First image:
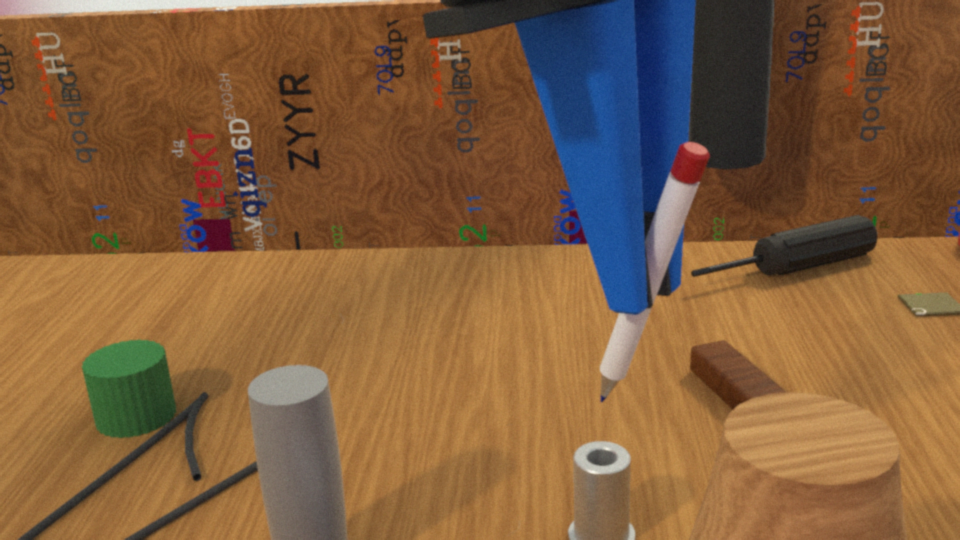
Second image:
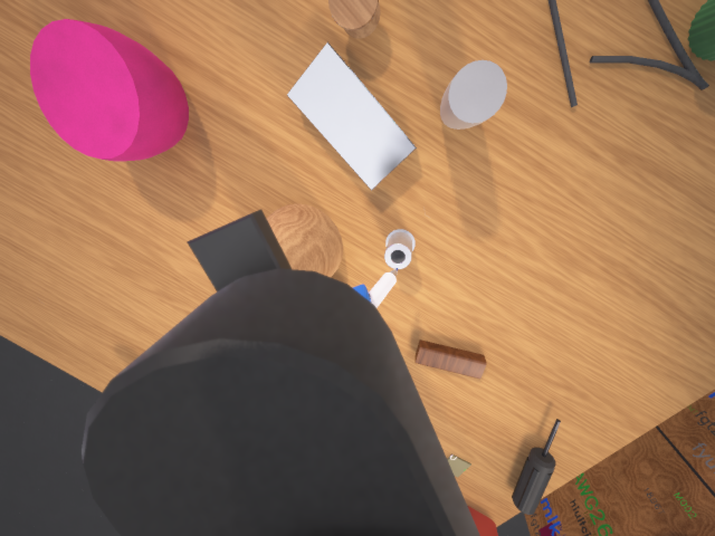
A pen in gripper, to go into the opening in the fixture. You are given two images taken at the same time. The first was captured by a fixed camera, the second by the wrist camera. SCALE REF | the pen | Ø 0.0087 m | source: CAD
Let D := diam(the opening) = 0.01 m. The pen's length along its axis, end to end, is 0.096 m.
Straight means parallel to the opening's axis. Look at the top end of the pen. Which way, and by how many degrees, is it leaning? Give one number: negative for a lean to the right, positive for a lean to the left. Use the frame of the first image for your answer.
-15.3°
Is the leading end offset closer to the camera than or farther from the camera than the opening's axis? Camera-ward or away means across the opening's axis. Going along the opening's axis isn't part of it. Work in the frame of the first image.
farther
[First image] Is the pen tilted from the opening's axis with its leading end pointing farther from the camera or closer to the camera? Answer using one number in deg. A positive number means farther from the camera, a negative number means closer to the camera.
+10.3
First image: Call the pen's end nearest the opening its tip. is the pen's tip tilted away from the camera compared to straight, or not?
yes
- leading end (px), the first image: (601, 401)
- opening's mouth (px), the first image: (601, 456)
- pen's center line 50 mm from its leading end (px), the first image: (646, 281)
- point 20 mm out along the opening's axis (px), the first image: (602, 405)
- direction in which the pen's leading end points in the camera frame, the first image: [-0.20, 0.80, 0.57]
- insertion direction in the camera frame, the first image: [0.05, 0.92, 0.40]
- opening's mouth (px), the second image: (397, 256)
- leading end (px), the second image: (397, 268)
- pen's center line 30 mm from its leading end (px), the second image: (378, 292)
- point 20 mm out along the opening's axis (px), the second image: (395, 267)
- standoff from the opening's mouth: 20.7 mm
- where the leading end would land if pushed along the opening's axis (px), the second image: (399, 257)
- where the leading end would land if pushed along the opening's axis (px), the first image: (601, 454)
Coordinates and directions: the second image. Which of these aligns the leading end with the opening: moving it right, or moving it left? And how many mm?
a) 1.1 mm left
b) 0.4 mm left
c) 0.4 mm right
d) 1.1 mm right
a
